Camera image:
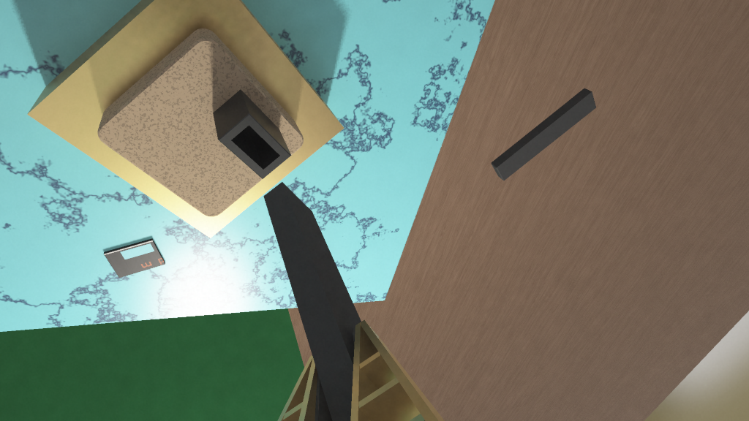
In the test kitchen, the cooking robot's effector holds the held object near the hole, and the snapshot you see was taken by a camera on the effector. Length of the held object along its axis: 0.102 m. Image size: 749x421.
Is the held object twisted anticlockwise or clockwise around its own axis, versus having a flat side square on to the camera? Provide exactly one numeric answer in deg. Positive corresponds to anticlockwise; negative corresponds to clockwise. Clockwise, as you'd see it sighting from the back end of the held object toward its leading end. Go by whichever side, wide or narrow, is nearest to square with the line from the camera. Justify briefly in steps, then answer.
Across its leading end, its midline runs from (280, 208) to (295, 197)
Square to the camera, that would run from (279, 206) to (297, 199)
So it's rolled about 21° anticlockwise
So: 21
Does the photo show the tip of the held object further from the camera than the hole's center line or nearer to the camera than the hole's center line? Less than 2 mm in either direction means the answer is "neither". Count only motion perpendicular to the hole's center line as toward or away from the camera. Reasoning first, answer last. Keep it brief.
Leading end at (288, 203), hole at (256, 148)
Gap along the axis ≈ 41.5 mm
Pushed straight in, it lands at (270, 155)
Its miss has a component of 10.7 px further from the camera
Scale that way ≈ 1.96 px/mm
Offset = 10.7 / 1.96 = 5.5 mm
So: further
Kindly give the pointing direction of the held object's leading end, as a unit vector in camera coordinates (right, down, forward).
[-0.36, -0.55, 0.75]
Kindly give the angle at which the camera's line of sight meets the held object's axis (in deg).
35°
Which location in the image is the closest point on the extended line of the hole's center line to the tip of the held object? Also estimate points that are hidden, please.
(272, 196)
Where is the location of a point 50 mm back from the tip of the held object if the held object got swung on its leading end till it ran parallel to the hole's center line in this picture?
(321, 291)
